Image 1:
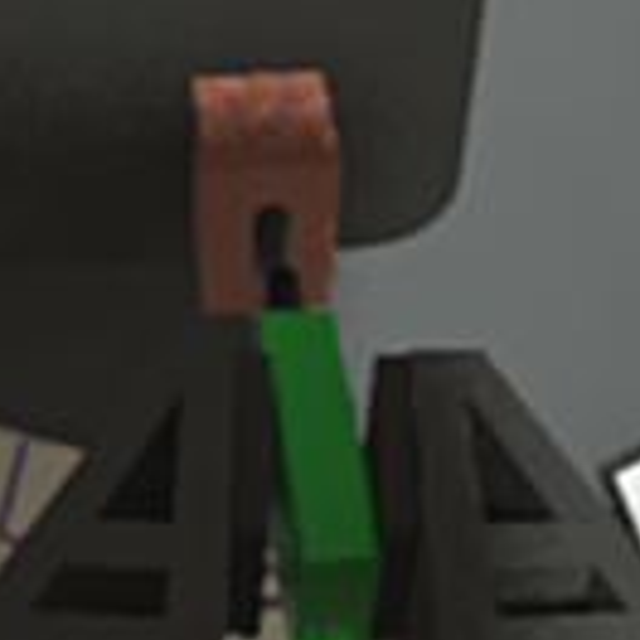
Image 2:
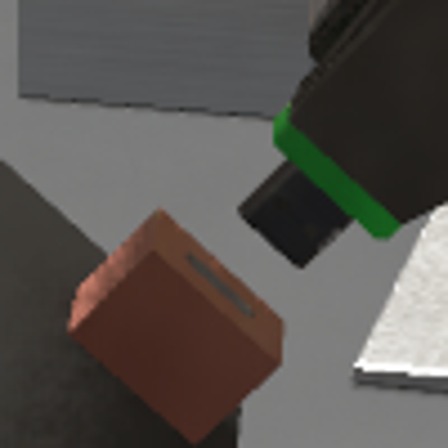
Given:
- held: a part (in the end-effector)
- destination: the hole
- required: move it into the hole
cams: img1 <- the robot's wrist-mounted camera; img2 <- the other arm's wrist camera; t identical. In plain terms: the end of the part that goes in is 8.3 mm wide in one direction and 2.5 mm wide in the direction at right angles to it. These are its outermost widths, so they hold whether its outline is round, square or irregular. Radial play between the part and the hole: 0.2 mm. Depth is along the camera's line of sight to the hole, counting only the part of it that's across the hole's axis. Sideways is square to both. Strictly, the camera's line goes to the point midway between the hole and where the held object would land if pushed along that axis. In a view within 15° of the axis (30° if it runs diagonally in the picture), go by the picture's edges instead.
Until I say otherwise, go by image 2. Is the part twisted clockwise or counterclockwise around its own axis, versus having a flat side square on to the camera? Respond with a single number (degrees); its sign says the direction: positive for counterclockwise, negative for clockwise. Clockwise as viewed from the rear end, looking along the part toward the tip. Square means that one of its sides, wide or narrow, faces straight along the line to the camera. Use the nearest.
14
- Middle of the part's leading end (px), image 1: (280, 300)
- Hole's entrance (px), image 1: (270, 242)
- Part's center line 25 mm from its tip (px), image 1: (328, 577)
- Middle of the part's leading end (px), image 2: (269, 239)
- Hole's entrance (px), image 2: (220, 285)
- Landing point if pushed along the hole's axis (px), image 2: (220, 285)
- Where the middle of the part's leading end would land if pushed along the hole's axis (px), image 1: (270, 243)
